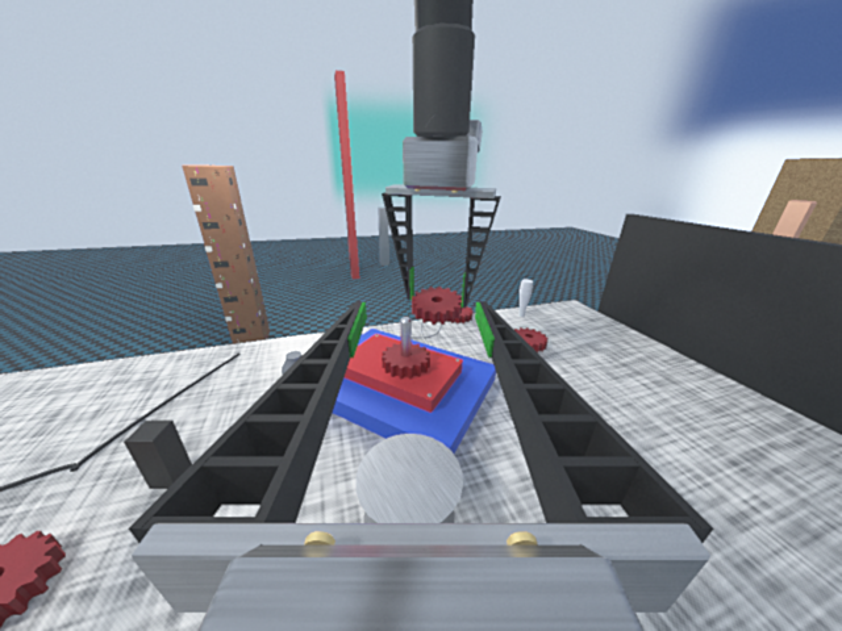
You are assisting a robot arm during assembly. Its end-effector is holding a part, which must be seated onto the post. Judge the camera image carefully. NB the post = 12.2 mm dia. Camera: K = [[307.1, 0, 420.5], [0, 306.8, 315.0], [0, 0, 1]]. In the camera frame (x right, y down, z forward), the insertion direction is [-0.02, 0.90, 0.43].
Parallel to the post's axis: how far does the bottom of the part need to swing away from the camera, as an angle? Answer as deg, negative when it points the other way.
-9

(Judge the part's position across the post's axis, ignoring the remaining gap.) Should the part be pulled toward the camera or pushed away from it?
pulled

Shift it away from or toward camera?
Toward

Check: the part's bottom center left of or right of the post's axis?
right

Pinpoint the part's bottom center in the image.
(436, 310)

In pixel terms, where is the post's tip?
(405, 318)

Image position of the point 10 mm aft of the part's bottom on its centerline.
(436, 302)

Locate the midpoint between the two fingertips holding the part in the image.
(437, 302)

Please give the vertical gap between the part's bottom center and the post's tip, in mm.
4.8 mm
